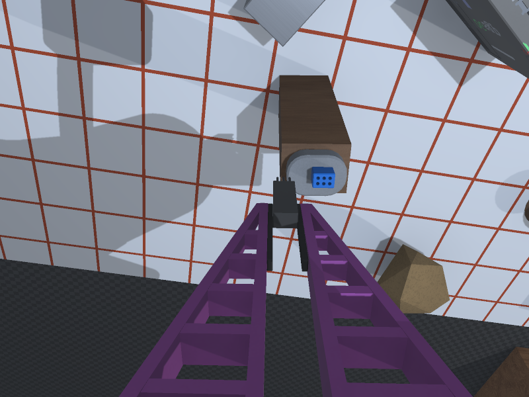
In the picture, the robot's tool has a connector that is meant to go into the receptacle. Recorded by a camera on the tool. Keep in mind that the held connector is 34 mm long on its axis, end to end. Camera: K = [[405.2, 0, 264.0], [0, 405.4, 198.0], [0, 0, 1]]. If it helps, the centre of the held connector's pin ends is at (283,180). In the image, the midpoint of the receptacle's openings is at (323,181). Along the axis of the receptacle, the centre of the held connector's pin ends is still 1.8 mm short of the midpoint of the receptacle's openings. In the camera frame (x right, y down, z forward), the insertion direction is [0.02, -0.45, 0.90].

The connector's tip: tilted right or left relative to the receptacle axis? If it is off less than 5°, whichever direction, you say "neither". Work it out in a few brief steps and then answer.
Tip at (283,180)
30 mm back along its center line: (285,215)
If it were straight, that would be at (285,215)
The difference has a component of 0.3 px left
At about 2.82 px/mm, that's 0.3 / 2.82 = 0.1 mm
Its tail end leans asin(0.1 / 30) = 0° that way
=> neither
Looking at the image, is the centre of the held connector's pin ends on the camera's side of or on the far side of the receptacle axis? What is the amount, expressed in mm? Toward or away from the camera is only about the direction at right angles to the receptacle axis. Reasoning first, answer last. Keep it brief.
Tip at (283,180), receptacle at (323,181)
Gap along the axis ≈ 1.8 mm
Pushed straight in, it lands at (283,179)
Its miss has a component of 8.8 px towards the camera
Scale that way ≈ 2.15 px/mm
Offset = 8.8 / 2.15 = 4.1 mm
=> 4.1 mm to the camera's side
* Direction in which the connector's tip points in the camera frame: [0.02, -0.45, 0.90]
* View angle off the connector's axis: 24°
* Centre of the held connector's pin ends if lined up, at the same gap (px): (324,182)
